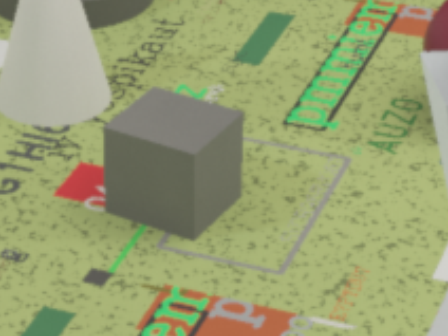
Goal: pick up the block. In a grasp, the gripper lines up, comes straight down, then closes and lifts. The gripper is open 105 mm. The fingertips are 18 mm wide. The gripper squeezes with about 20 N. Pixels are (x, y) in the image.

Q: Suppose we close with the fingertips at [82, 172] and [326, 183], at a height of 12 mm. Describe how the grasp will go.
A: It's held firmly, and lifts cleanly.
